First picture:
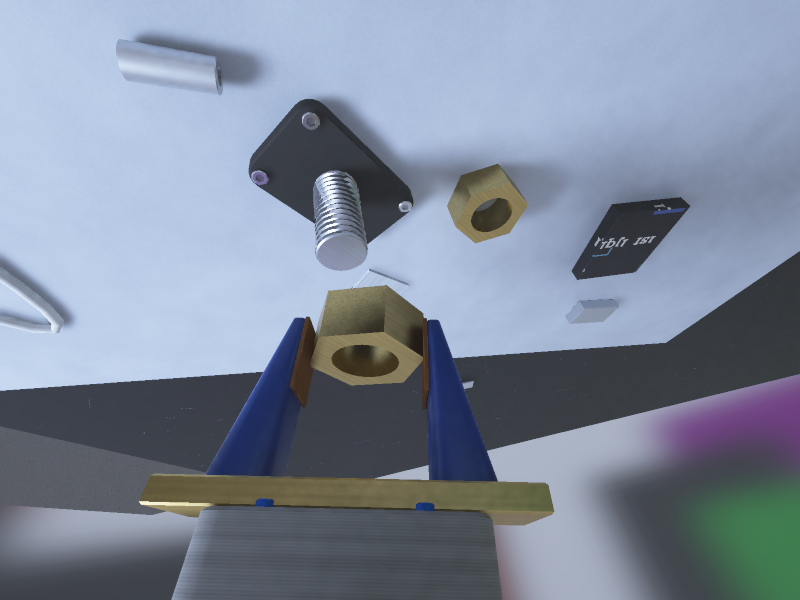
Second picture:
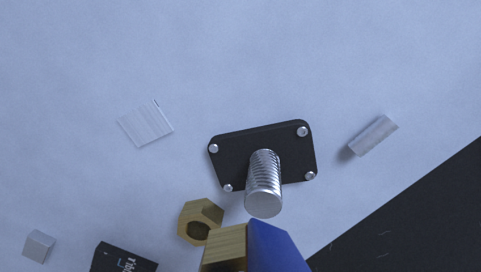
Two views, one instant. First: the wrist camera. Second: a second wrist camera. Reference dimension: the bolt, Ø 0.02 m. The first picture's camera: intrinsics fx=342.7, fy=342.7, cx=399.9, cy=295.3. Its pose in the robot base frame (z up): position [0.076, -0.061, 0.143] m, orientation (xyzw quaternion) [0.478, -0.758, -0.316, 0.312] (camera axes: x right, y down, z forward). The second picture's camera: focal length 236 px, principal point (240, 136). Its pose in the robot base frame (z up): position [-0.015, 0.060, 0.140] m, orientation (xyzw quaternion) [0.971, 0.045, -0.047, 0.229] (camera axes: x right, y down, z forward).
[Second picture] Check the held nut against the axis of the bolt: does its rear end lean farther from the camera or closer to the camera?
closer
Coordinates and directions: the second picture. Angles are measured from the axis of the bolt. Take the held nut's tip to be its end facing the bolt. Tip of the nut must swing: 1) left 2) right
2
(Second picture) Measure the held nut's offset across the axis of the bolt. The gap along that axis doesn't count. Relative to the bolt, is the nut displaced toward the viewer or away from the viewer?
Away from the viewer
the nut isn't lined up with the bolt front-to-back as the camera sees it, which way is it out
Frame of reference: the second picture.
back, away from the camera
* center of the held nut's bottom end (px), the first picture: (369, 317)
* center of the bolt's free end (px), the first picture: (342, 254)
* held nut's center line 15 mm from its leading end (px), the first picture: (365, 356)
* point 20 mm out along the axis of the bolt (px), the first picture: (346, 295)
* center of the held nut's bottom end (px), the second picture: (242, 257)
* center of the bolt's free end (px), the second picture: (262, 205)
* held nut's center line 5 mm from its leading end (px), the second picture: (242, 267)
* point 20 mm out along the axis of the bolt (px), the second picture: (261, 238)
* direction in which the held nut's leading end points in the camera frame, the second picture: [0.01, -0.29, 0.96]
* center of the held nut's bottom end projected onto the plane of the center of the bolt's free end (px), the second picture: (247, 210)
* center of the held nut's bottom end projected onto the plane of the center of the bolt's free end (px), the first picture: (361, 261)
